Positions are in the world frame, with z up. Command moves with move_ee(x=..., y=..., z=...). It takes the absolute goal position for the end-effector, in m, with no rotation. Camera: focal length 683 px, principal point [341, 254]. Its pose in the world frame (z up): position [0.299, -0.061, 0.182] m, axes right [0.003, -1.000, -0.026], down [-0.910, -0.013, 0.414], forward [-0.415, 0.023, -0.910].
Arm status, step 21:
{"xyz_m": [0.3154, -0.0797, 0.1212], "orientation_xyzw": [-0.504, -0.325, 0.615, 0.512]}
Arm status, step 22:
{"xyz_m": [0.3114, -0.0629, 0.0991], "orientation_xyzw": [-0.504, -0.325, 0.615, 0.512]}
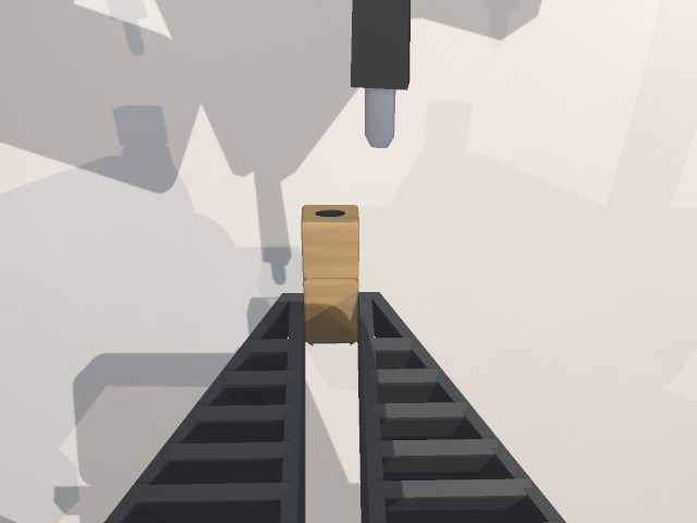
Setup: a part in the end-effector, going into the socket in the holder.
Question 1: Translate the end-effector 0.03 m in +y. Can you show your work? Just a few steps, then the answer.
Now at [0.3114, -0.0629, 0.0991]
Move by [0.0000, 0.0300, 0.0000]
x: 0.3114 + 0.0000 = 0.3114
y: -0.0629 + 0.0300 = -0.0329
z: 0.0991 + 0.0000 = 0.0991
Final answer: move_ee(x=0.3114, y=-0.0329, z=0.0991)
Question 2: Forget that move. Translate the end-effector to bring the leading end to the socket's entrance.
move_ee(x=0.2985, y=-0.0558, z=0.0912)
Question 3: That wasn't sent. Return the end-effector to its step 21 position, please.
move_ee(x=0.3154, y=-0.0797, z=0.1212)
